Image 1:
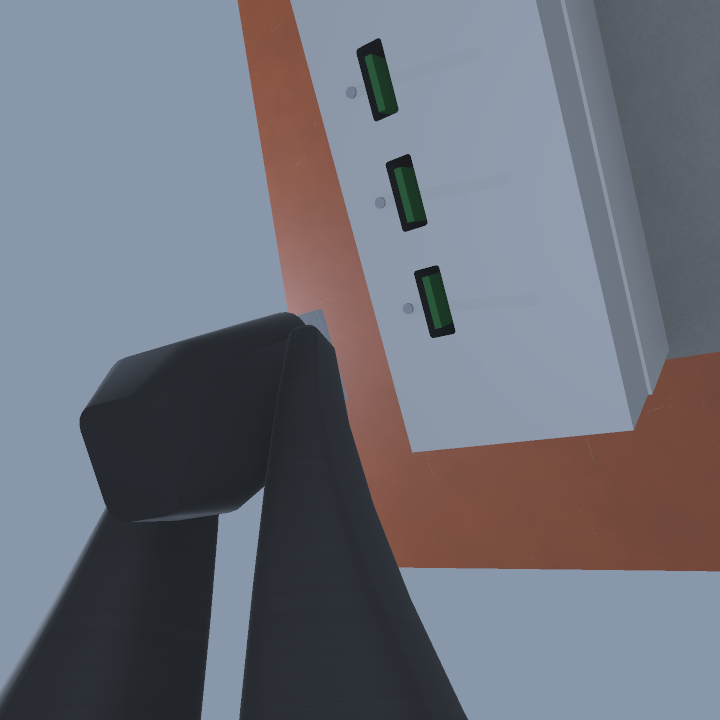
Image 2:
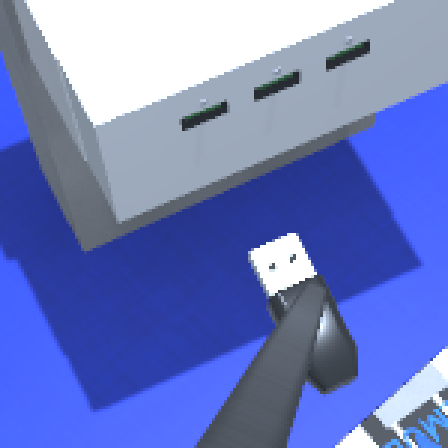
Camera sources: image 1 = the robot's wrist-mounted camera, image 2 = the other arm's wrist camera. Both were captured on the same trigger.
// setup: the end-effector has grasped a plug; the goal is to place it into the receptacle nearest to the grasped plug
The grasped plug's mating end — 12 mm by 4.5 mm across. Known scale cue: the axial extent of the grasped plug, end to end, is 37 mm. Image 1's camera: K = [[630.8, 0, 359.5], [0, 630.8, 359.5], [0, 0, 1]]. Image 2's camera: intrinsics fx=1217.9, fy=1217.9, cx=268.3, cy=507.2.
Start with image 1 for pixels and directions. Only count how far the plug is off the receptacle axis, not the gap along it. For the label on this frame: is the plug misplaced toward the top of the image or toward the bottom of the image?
Bottom

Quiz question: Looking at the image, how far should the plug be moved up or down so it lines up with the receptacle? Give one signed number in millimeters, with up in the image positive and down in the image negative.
+1 mm

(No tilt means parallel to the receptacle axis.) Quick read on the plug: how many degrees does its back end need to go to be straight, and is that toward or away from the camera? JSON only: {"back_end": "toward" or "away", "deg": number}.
{"back_end": "away", "deg": 12}

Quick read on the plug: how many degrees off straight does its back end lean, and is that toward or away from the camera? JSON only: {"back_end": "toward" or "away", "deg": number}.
{"back_end": "toward", "deg": 12}

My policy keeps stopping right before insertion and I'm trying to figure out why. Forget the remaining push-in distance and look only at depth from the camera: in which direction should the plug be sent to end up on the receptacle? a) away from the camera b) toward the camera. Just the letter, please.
a

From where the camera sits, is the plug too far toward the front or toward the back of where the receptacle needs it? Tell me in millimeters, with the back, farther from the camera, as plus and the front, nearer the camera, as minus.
-1 mm

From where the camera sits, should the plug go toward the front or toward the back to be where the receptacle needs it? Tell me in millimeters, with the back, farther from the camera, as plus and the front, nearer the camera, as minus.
+1 mm
